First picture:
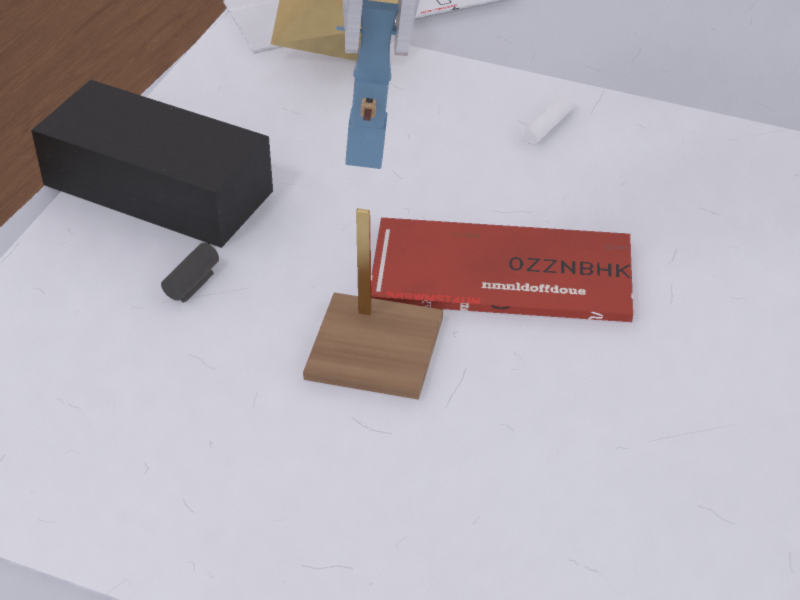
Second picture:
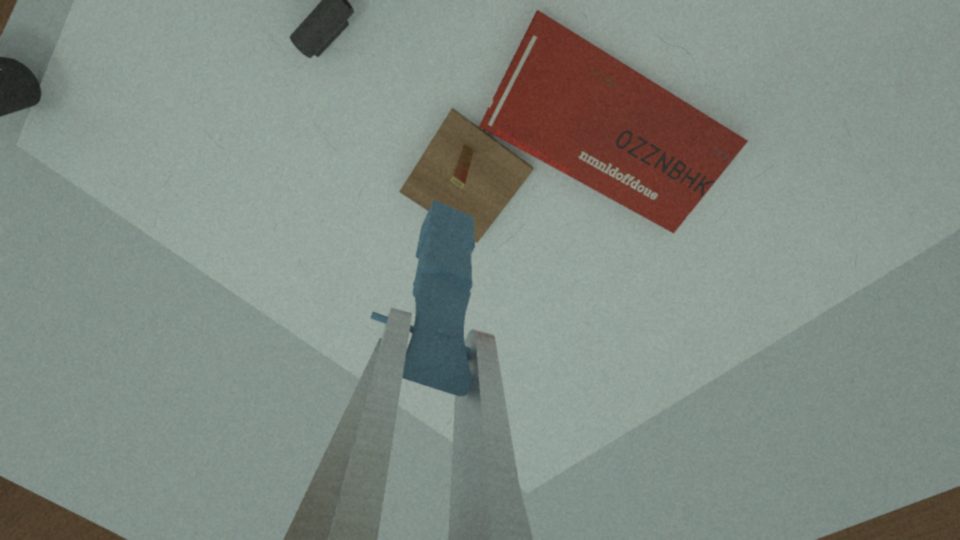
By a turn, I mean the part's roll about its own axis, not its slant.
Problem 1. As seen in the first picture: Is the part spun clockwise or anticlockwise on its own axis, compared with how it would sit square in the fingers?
clockwise

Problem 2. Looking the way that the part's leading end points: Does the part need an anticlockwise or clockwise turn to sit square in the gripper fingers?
anticlockwise

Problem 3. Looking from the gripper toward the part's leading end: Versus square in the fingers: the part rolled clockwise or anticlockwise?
clockwise
